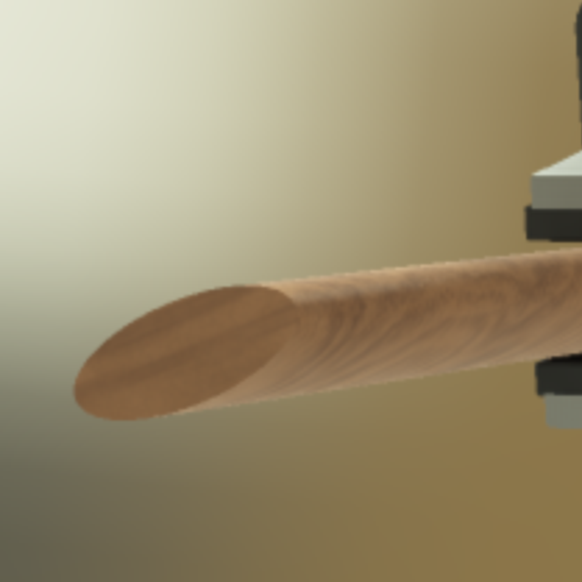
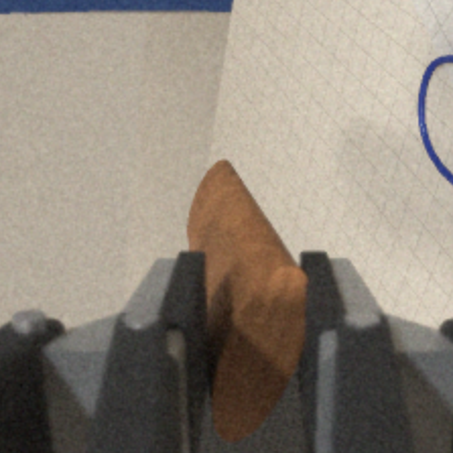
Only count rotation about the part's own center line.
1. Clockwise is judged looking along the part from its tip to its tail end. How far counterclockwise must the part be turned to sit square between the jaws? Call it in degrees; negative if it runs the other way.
-20
